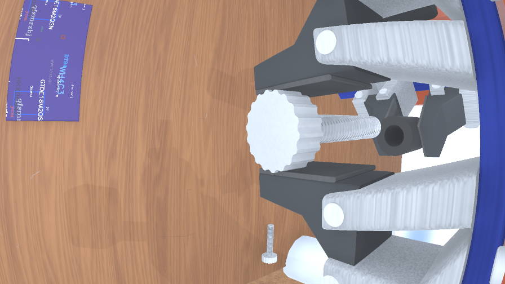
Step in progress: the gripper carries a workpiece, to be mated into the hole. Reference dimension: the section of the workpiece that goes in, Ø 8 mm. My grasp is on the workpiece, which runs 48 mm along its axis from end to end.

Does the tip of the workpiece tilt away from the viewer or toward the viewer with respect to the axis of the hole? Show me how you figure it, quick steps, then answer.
If it were straight, the workpiece would be seen about 27° from end-on
It's seen about 29° from end-on
Its tail end leans 29 - 27 = 2° away from the viewer, so its tip points toward the viewer
=> toward

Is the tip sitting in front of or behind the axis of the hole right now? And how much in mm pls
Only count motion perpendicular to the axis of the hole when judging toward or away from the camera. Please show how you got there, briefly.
Tip at (372, 127), hole at (393, 135)
Gap along the axis ≈ 16.2 mm
Pushed straight in, it lands at (389, 126)
Its miss has a component of 4.0 px away from the viewer
Scale that way ≈ 2.18 px/mm
Offset = 4.0 / 2.18 = 1.8 mm
=> behind, 1.8 mm

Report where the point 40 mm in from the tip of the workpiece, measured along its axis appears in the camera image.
(293, 130)

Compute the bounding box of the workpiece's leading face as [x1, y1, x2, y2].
[363, 116, 381, 137]

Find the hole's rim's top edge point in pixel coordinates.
(393, 124)

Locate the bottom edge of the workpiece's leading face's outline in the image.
(372, 137)

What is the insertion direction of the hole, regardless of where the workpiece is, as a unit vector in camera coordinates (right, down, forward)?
[0.78, -0.06, 0.62]

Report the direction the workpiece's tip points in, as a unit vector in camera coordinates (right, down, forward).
[0.80, -0.06, 0.59]
